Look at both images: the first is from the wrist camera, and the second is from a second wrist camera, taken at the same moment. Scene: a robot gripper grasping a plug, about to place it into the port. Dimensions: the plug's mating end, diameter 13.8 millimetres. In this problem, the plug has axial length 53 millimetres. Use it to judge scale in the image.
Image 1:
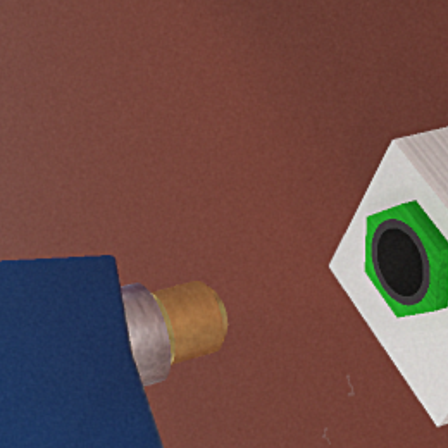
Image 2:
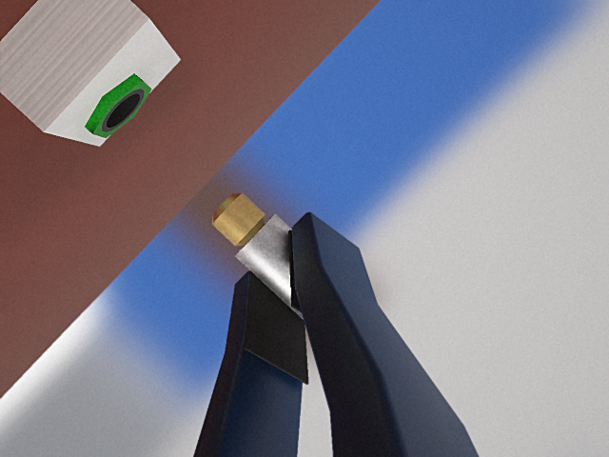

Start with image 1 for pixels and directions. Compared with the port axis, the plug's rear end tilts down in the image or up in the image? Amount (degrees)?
0°

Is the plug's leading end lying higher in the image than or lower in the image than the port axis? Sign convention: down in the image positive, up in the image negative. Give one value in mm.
-0.1

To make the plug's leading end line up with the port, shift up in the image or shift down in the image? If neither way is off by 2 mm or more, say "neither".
neither

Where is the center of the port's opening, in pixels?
x=399, y=262

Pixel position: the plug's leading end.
x=214, y=313

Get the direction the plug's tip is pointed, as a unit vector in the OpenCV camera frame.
[0.93, -0.23, 0.30]

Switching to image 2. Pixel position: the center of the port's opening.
x=123, y=110

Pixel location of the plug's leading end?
x=222, y=204

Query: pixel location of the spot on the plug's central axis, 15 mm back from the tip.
x=257, y=236

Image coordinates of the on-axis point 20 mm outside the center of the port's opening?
x=171, y=155

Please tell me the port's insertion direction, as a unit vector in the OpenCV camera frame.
[-0.72, -0.68, -0.07]

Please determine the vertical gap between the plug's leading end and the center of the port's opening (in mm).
42.2

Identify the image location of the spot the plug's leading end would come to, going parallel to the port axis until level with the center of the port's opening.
x=123, y=111

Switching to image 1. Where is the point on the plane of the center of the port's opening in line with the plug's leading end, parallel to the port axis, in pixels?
x=399, y=261
